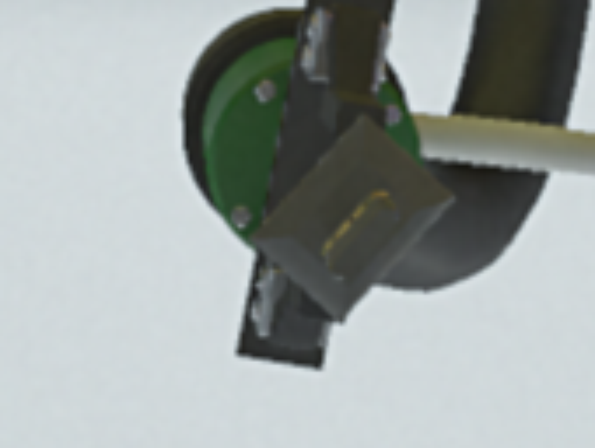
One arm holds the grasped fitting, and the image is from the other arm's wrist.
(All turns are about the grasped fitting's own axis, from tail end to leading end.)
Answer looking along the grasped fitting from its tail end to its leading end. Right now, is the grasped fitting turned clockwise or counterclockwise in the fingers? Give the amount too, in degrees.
32 degrees counterclockwise
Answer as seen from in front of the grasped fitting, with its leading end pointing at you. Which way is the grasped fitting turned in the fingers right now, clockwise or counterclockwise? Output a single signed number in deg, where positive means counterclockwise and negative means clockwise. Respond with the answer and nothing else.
-32
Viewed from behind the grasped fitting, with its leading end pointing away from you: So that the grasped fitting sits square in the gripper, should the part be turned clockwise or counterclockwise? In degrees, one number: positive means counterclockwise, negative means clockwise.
-32
